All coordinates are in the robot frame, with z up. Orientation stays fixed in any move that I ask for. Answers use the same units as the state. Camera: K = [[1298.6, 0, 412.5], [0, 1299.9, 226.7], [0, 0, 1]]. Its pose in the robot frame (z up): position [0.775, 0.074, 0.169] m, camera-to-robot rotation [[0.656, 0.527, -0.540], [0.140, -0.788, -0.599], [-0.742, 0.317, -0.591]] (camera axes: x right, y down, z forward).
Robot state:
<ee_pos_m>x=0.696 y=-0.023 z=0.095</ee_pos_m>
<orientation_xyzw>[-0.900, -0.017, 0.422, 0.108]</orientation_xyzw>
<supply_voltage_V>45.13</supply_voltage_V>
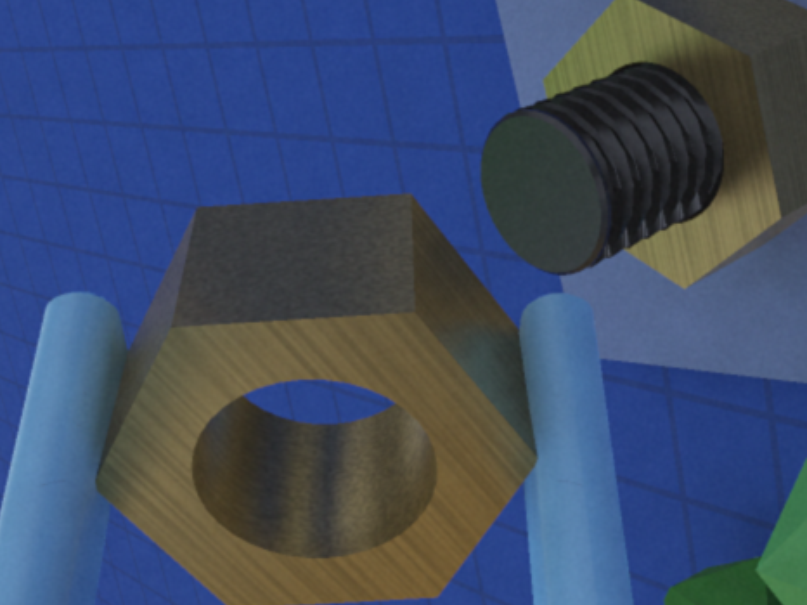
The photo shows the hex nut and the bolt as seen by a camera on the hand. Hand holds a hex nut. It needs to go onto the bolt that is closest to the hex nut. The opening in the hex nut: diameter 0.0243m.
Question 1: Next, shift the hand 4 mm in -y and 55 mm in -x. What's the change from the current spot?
x=-0.055 y=-0.004 z=0.000

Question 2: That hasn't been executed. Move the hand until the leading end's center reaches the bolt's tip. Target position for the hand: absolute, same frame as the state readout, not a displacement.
x=0.690 y=-0.022 z=0.054
